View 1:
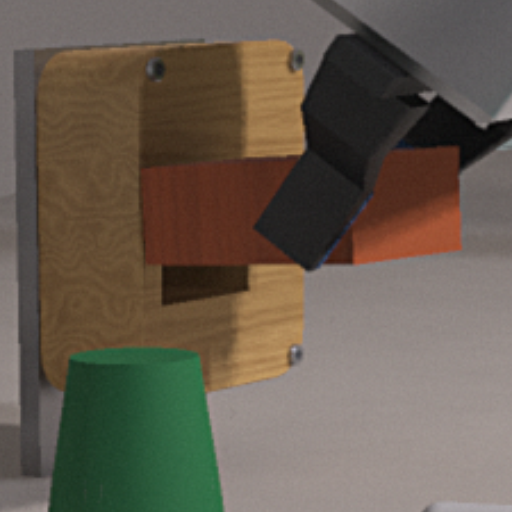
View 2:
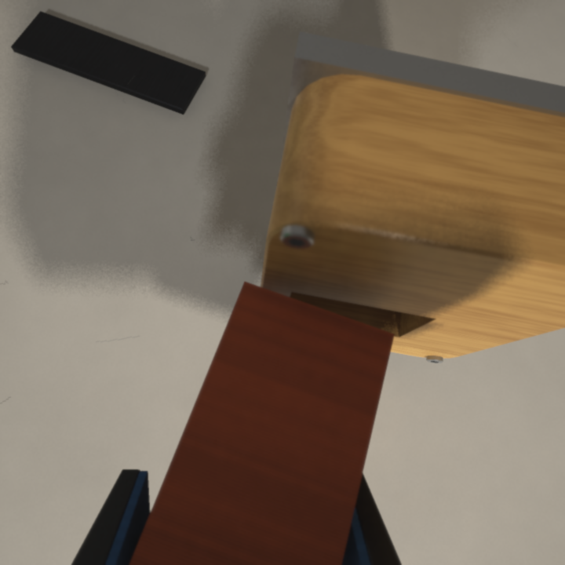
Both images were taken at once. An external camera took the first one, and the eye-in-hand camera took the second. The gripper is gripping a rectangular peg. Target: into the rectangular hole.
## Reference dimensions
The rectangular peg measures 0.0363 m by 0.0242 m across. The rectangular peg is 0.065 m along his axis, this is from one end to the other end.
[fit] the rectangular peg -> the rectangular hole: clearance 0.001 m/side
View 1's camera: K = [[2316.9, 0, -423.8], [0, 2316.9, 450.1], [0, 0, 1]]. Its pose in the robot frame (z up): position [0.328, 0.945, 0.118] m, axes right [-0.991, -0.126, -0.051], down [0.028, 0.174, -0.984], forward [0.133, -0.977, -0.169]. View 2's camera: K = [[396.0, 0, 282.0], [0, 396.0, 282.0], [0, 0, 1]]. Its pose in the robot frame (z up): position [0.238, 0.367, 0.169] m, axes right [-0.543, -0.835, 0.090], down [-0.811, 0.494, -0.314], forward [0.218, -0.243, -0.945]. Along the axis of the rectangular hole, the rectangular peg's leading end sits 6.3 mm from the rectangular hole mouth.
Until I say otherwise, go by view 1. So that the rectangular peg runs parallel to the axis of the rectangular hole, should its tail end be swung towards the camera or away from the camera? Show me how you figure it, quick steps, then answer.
If it were straight, the rectangular peg would be seen about 55° from end-on
It's seen about 45° from end-on
Its tail end leans 55 - 45 = 10° towards the camera, so its leading end points away from the camera
So: away

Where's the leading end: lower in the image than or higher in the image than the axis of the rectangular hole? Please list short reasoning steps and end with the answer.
Leading end at (196, 210), rectangular hole at (205, 248)
Gap along the axis ≈ 6.3 mm
Pushed straight in, it lands at (175, 210)
Its miss has a component of 37.2 px up in the image
Scale that way ≈ 3.9 px/mm
Offset = 37.2 / 3.9 = 9.5 mm
So: higher

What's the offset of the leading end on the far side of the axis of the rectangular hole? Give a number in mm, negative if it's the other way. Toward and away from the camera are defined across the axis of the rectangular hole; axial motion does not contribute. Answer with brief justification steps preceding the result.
View 1: leading end at (196, 210), rectangular hole at (205, 248)
View 2: leading end at (310, 321), rectangular hole at (351, 317)
Let g be the gap along the axis, d the offset away from view 1's camera, and s the offset downward in view 1
s ≈ -9.5 mm
In view 1 it looks -2.8 mm out along the axis: 0.82 g + 0.57 d + 0.01 s = -2.8
In view 2 it looks -10.2 mm across the axis (right is positive): 0.95 d - 0.32 s = -10.2
Solving: g = 6.4 mm, d = -13.9 mm
So: -13.9

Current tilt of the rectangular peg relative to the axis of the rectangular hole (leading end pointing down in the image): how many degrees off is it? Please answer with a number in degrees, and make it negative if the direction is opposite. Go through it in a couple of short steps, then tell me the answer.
Leading end at (196, 210)
50 mm back along its center line: (353, 206)
If it were straight, that would be at (375, 214)
The difference has a component of 7.3 px up in the image
At about 4.27 px/mm, that's 7.3 / 4.27 = 1.7 mm
Its tail end leans asin(1.7 / 50) = 2° that way, so its leading end points down in the image
So: 2
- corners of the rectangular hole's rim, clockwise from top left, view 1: (160, 203), (248, 192), (248, 290), (161, 306)
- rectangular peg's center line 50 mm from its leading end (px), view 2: (240, 538)
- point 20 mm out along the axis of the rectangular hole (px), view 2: (343, 387)
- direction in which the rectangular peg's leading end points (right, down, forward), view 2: [0.32, -0.87, 0.37]
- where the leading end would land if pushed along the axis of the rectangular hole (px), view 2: (313, 298)

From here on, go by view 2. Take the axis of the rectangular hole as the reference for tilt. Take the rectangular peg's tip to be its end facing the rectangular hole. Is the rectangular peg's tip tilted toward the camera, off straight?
No.

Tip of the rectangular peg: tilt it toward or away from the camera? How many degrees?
Toward, 5°

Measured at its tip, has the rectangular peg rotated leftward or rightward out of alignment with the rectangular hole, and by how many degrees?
Rightward, 9°

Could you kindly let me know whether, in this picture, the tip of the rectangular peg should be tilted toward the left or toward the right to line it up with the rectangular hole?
The tip should be tilted toward the left.
